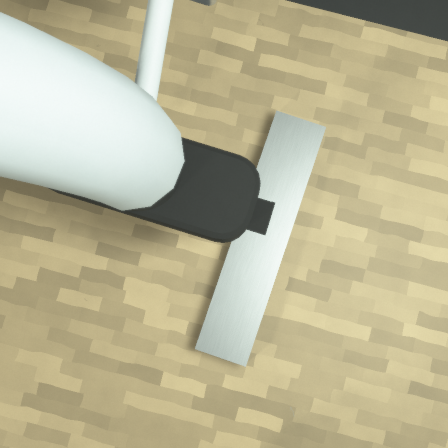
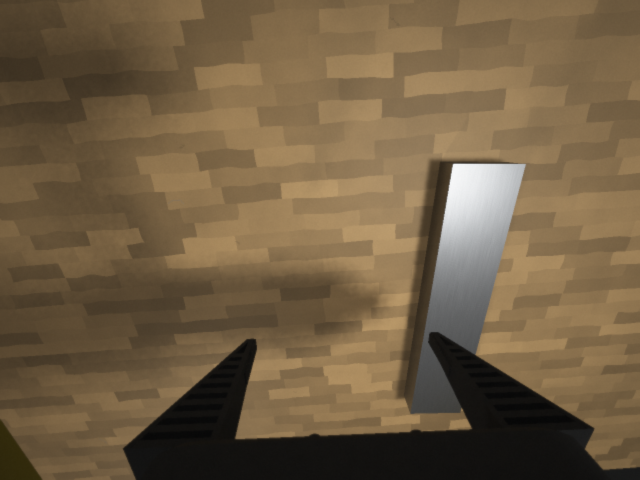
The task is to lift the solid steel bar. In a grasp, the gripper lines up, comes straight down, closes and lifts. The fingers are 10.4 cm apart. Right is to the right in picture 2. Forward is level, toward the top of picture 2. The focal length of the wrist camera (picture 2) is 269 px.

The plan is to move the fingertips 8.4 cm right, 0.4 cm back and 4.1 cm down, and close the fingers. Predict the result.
It's held firmly, and lifts cleanly.

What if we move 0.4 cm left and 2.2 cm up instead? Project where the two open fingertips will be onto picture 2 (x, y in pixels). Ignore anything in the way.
(241, 373) and (438, 366)

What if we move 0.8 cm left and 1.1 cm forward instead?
(241, 329) and (418, 322)

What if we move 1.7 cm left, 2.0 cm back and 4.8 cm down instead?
(248, 320) and (379, 316)

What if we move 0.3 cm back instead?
(257, 347) and (427, 341)

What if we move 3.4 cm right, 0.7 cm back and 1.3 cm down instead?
(313, 337) and (470, 331)

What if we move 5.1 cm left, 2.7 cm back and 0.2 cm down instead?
(180, 376) and (343, 370)
